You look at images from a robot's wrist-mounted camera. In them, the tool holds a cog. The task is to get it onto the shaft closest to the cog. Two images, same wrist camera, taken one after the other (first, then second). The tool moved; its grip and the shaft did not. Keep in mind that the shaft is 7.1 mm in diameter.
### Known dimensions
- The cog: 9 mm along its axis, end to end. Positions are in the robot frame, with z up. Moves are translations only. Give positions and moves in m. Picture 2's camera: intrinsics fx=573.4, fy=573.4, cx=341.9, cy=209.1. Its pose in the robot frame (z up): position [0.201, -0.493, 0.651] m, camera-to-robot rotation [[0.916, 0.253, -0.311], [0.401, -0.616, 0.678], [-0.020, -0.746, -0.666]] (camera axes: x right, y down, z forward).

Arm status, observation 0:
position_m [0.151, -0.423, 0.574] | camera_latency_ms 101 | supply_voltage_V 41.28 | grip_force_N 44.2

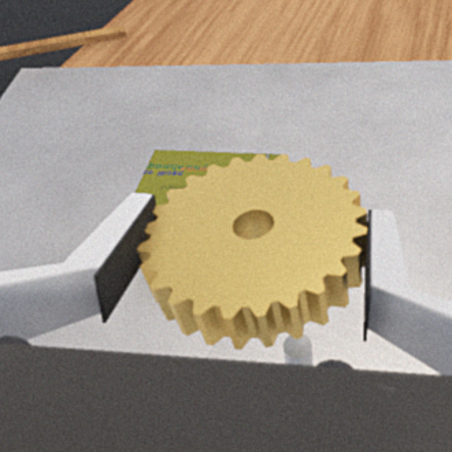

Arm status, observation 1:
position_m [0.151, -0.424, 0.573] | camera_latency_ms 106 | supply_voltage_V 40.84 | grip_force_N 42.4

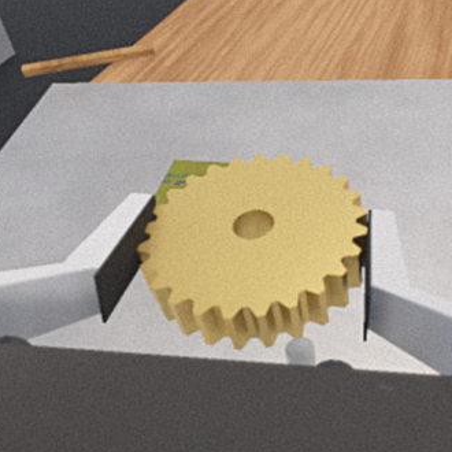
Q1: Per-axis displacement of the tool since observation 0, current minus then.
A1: [0.000, -0.001, -0.001]
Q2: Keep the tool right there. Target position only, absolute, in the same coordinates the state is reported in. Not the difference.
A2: [0.151, -0.424, 0.573]
